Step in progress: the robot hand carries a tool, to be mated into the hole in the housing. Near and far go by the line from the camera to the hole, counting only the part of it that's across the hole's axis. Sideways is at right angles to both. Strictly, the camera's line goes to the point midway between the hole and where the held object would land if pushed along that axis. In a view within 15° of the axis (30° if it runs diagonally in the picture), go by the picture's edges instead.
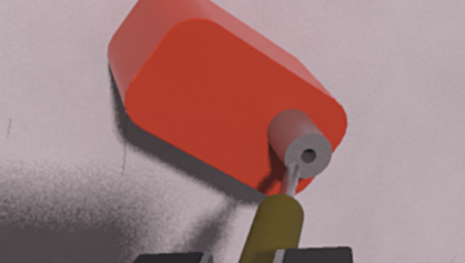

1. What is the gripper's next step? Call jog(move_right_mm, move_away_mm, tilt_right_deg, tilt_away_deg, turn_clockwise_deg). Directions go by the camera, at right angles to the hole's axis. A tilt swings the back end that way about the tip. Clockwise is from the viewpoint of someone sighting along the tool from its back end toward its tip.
jog(3.1, 1.8, 15, 19, 0)
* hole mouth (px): (308, 156)
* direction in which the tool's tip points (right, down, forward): [-0.03, -0.29, 0.96]
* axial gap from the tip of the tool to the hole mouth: 2 mm
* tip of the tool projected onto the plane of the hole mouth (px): (292, 159)
